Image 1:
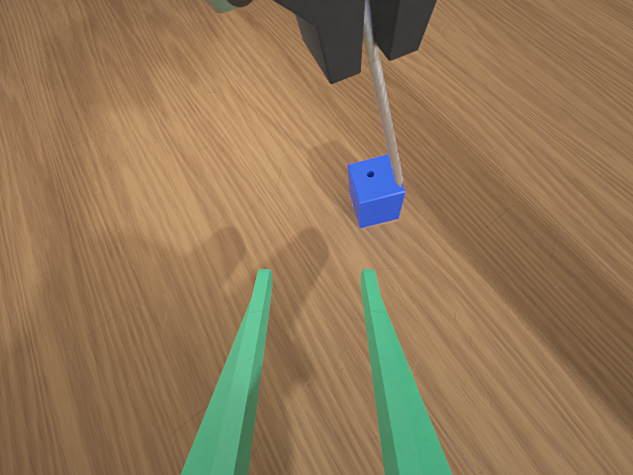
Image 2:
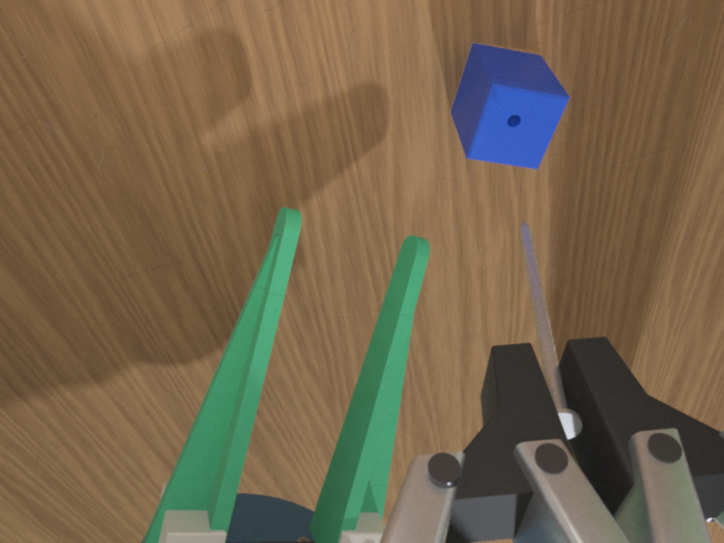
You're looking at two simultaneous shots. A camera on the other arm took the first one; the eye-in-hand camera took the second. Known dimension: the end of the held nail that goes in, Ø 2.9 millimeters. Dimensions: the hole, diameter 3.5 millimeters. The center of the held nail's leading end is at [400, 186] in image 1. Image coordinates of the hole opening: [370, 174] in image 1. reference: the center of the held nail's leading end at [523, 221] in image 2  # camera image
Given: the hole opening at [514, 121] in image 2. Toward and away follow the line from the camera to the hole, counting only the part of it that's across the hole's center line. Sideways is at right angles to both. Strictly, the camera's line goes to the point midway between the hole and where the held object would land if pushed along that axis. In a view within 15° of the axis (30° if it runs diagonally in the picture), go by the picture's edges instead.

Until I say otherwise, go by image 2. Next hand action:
Tilt the held nail's back end 5° right and 12° away from the camera, pivoting on its tip. Move the held nail 8 mm right and 18 mm towards the camera. Then guide it straight in.
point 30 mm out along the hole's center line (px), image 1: [372, 127]
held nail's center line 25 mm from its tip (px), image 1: [390, 141]
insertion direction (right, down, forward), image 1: [0.14, 0.37, 0.92]
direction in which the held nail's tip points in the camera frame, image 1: [0.35, 0.40, 0.85]
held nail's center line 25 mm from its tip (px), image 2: [533, 275]
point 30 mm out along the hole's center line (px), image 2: [546, 185]
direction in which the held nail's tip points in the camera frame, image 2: [0.13, -0.55, 0.83]
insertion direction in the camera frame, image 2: [-0.05, -0.66, 0.75]
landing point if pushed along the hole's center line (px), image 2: [508, 186]
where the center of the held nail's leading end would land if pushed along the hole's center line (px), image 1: [395, 207]
